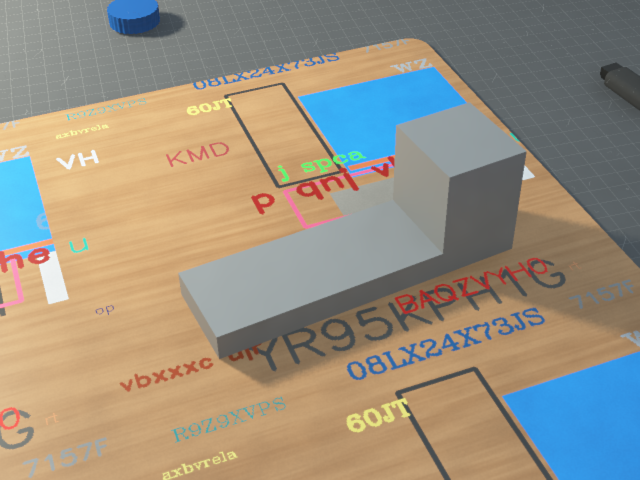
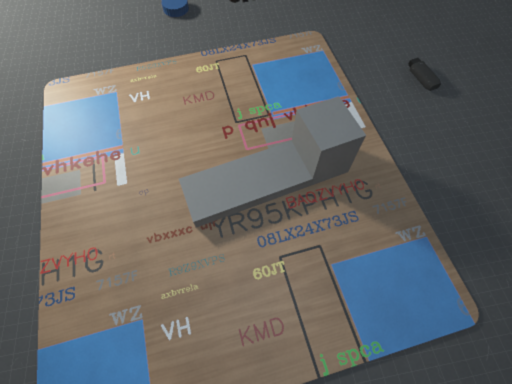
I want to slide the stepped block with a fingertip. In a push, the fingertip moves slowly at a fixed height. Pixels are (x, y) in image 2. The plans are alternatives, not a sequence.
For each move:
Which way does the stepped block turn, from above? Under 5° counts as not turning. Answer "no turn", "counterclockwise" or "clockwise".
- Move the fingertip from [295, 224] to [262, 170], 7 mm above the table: clockwise
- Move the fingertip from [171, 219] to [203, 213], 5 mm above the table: no turn
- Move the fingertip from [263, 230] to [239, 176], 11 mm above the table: clockwise
